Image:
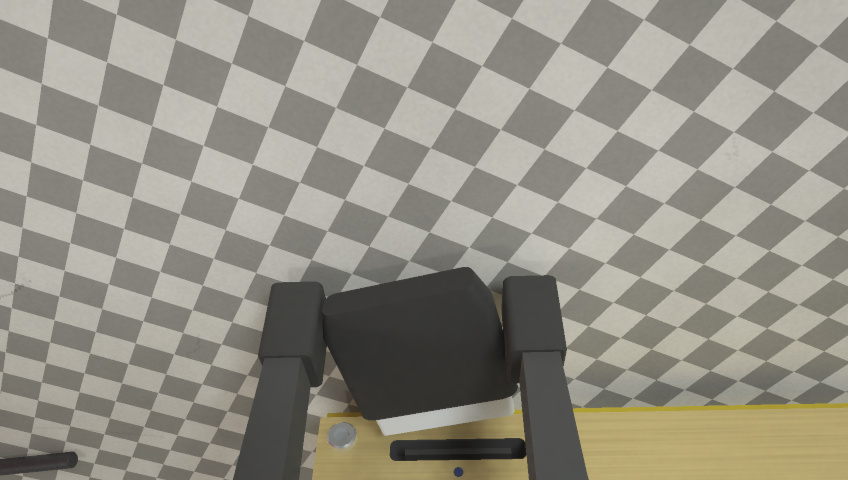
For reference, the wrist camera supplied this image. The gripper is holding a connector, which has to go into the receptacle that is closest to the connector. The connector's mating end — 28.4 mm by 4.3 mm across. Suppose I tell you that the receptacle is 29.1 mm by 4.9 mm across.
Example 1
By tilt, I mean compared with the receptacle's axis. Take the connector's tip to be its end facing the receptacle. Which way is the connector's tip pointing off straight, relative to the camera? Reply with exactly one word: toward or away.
toward
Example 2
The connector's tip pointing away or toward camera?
toward
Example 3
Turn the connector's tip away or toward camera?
away
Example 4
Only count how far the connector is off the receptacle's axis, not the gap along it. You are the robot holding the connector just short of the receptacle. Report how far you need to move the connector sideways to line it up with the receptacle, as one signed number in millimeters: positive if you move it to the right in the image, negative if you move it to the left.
+1.9 mm
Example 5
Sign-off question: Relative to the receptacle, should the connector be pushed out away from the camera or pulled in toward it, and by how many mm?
In toward the camera, 3.1 mm
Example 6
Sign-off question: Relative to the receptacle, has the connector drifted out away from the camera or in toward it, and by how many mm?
Out away from the camera, 3.1 mm
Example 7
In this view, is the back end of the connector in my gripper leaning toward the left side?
Yes
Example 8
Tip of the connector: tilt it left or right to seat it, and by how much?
Left by 13°
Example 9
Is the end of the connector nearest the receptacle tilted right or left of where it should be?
right
